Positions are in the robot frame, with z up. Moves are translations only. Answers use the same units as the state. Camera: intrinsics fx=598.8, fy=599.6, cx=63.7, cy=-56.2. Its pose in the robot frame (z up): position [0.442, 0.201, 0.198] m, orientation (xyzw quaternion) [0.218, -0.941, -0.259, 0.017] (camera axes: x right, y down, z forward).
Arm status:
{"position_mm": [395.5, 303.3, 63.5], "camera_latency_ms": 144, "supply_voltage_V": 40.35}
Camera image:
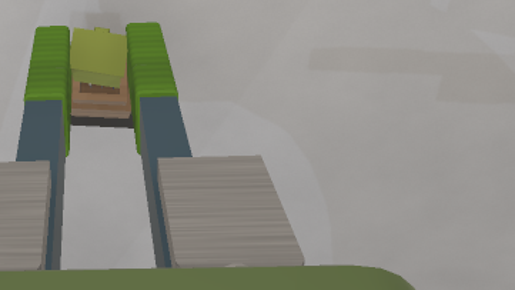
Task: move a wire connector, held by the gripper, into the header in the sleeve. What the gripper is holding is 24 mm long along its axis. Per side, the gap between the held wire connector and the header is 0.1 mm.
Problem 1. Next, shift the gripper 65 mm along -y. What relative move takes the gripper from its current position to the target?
[0.0, -65.0, 0.0]
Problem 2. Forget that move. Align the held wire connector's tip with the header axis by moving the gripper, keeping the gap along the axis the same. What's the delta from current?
[0.4, -0.9, -1.2]
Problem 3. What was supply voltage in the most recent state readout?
40.35 V
